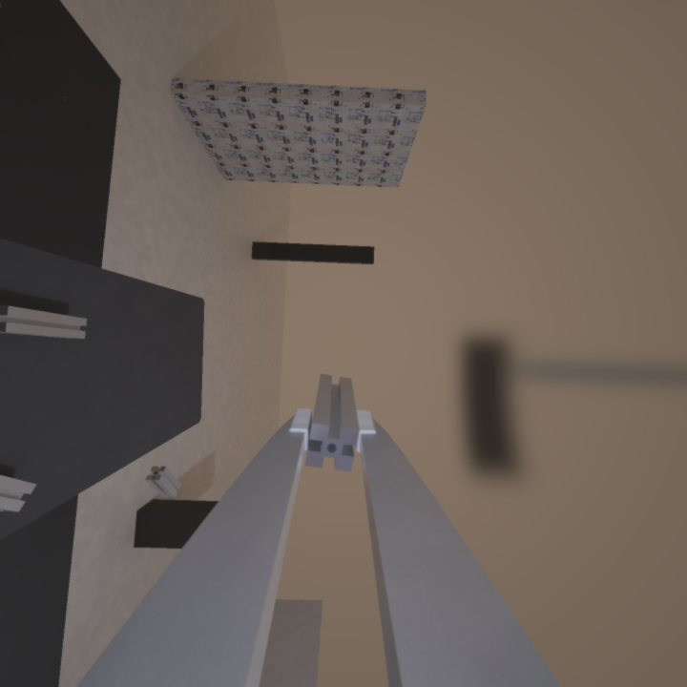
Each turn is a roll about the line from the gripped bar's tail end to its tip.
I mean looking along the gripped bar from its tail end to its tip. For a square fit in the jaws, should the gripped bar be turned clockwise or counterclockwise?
counterclockwise
